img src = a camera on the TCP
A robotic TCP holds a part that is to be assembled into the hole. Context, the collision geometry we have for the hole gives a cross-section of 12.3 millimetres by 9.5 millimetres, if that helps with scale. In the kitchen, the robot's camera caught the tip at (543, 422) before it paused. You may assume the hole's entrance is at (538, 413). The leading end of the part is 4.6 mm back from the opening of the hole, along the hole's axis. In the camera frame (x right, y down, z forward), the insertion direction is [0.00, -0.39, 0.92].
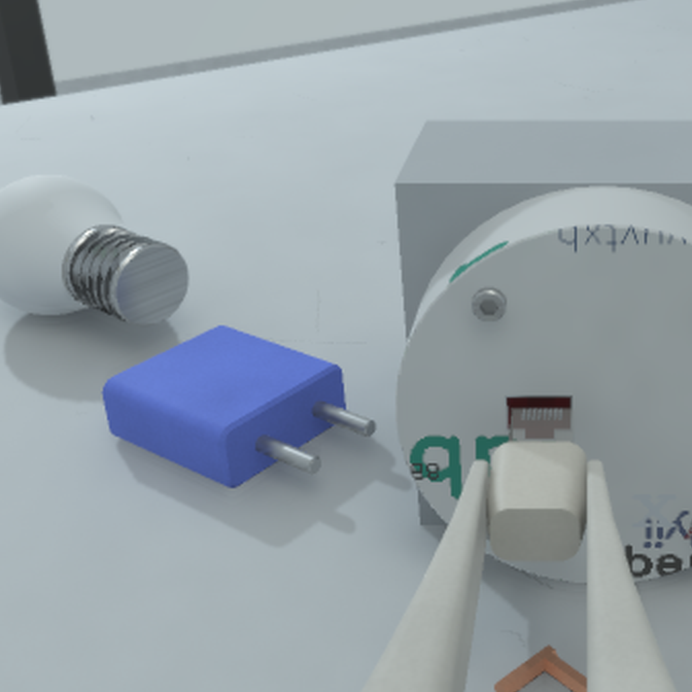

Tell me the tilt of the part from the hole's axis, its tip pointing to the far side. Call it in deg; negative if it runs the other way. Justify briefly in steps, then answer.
If it were straight, the part would be seen about 32° from end-on
It's seen about 32° from end-on
Its back end leans 32 - 32 = 0°
=> 0

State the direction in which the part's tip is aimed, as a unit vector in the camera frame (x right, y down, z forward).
[0.00, -0.40, 0.92]

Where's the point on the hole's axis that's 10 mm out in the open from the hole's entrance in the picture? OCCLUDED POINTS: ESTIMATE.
(536, 441)

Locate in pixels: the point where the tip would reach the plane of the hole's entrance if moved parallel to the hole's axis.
(543, 410)

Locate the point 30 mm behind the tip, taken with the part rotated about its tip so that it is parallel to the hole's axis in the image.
(536, 519)
